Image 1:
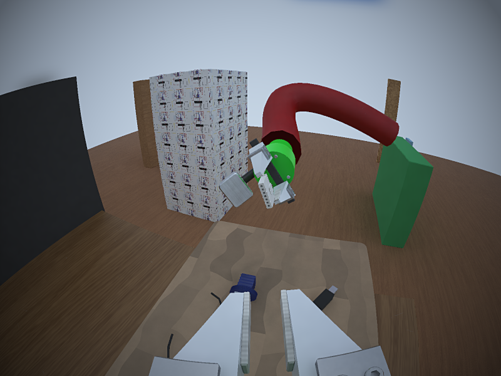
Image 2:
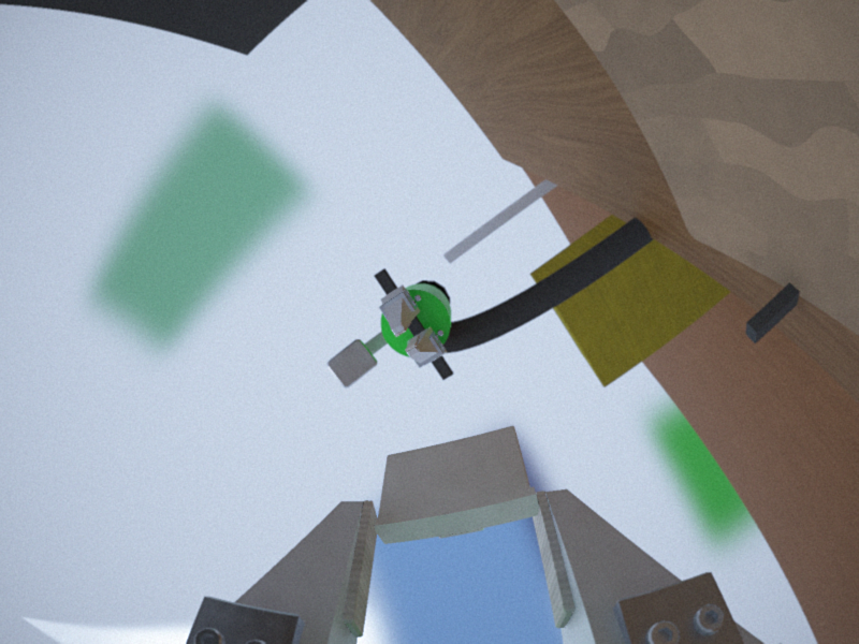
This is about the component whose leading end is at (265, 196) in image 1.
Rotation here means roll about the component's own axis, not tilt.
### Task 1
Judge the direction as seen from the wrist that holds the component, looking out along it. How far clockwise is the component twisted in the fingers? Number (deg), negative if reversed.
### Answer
-13
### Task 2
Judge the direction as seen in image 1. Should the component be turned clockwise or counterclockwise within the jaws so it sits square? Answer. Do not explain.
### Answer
Counterclockwise
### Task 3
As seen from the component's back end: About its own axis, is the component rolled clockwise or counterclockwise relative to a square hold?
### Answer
Counterclockwise
